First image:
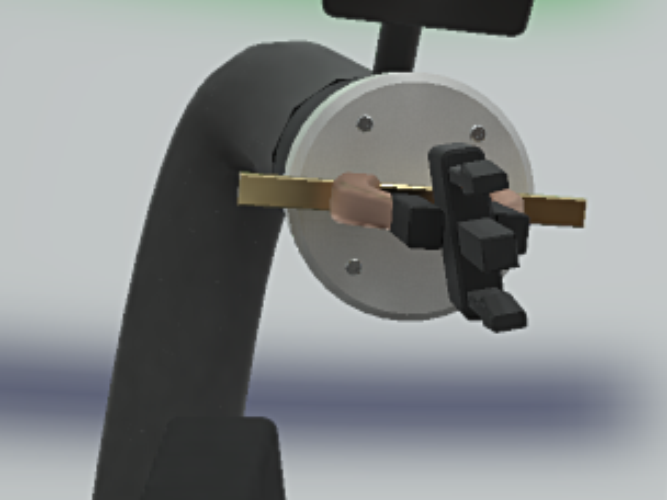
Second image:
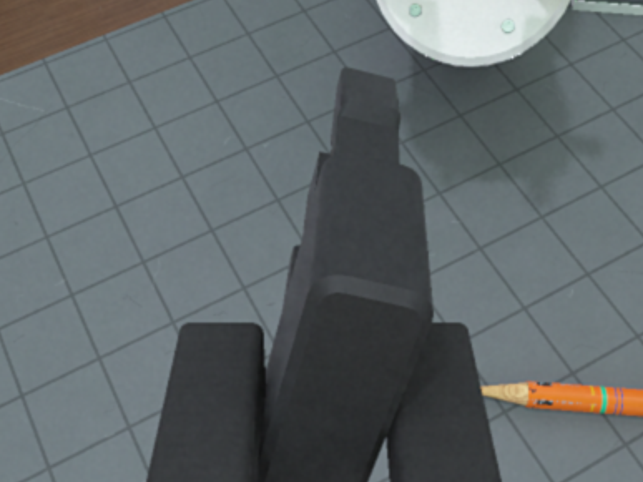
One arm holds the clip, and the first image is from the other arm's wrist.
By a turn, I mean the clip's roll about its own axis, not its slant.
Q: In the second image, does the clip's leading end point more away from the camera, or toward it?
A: Away
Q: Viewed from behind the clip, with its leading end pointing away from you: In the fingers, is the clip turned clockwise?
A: Yes
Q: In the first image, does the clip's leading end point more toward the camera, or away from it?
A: Toward
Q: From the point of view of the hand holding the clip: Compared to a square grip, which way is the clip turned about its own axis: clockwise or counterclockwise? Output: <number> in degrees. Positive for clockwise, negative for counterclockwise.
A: 14
